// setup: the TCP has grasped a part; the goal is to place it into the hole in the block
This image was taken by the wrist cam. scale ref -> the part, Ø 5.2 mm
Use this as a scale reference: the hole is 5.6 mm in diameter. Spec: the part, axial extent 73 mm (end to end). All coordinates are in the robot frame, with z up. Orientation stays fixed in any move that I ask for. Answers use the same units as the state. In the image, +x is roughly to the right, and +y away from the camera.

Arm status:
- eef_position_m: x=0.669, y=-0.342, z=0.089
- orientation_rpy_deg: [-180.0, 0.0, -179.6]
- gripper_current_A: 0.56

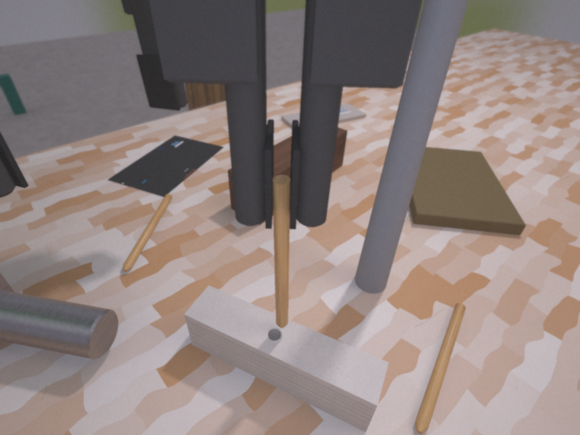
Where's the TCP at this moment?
x=0.669, y=-0.342, z=0.089
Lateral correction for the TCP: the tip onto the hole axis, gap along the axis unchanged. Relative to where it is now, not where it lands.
x=-0.003, y=-0.002, z=0.000
